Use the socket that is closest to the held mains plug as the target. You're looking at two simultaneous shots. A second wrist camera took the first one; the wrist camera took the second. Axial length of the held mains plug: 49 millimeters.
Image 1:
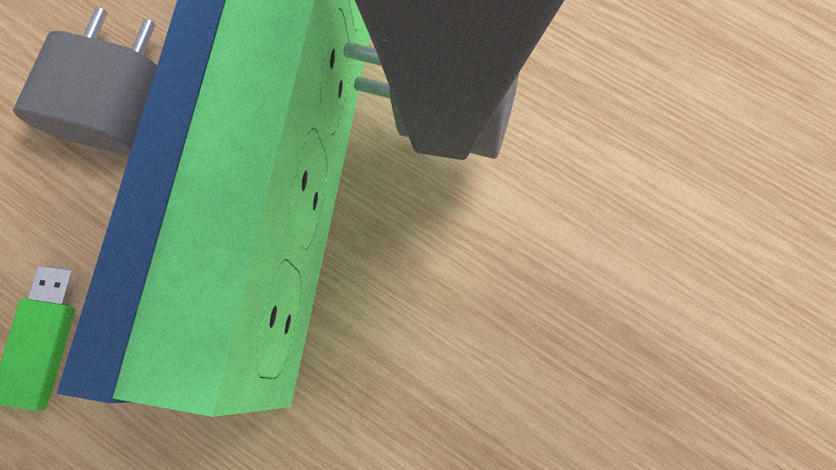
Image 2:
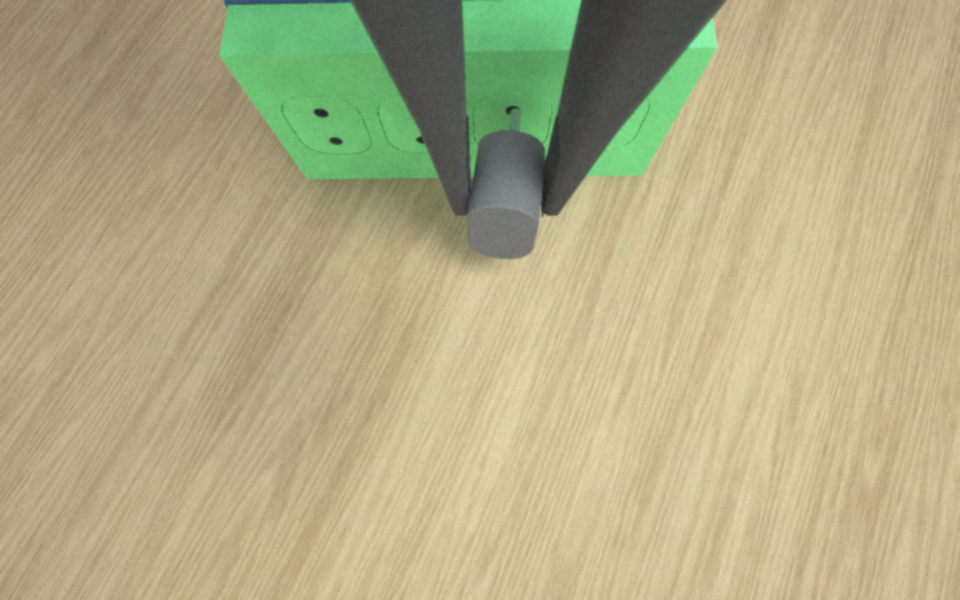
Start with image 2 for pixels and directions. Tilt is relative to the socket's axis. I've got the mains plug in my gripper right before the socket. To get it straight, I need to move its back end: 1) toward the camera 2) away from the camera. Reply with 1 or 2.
2
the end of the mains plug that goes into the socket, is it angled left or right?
right
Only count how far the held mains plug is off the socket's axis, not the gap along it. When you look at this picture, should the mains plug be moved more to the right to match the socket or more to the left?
left
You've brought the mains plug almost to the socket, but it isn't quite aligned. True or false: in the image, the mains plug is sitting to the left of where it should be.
False
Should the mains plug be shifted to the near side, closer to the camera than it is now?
No
